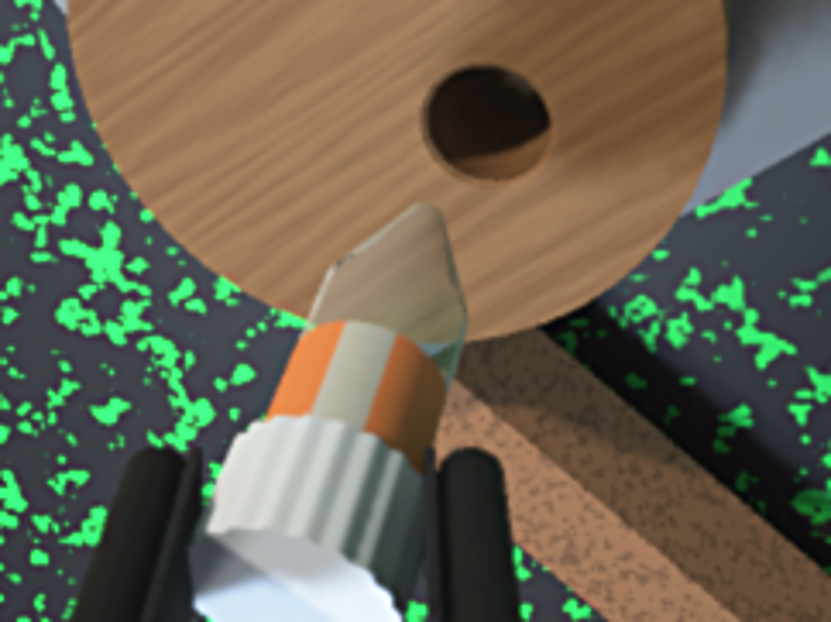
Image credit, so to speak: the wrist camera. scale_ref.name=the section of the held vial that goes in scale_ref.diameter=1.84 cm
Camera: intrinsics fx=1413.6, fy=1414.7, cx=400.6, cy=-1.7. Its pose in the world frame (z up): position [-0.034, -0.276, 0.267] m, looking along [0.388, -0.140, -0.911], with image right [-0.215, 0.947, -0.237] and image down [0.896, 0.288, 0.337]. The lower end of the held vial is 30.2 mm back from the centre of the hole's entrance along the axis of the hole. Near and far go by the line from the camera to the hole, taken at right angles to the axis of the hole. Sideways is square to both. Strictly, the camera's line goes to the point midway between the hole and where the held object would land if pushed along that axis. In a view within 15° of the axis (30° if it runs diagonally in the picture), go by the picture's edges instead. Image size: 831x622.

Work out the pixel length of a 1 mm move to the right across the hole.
6.7

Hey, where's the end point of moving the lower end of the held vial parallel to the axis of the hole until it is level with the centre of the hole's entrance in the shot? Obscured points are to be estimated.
x=471, y=120

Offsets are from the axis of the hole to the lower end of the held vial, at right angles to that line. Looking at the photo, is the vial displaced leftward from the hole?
Yes

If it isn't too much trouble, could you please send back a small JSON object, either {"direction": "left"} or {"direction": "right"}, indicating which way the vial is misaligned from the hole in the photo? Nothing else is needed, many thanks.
{"direction": "left"}

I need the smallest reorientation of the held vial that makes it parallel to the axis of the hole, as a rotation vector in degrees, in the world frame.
[2, -14, 0]

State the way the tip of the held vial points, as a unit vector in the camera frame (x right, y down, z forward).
[0.25, -0.55, 0.80]

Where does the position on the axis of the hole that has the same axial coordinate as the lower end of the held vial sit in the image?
x=445, y=223

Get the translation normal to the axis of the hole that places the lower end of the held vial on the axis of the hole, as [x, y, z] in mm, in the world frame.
[0.3, 2.6, 0.0]

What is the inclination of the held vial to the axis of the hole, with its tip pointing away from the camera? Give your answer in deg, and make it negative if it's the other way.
-13

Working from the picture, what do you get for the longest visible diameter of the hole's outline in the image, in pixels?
127 px

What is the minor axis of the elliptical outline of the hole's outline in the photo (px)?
112 px

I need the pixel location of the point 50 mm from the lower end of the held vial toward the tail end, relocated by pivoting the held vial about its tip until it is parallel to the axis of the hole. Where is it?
x=316, y=456

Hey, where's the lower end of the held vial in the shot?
x=427, y=215

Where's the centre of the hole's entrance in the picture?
x=487, y=127

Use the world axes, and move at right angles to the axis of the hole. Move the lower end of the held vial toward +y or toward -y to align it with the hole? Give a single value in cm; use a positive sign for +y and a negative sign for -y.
0.26

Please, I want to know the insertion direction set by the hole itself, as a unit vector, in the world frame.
[0.00, 0.00, -1.00]
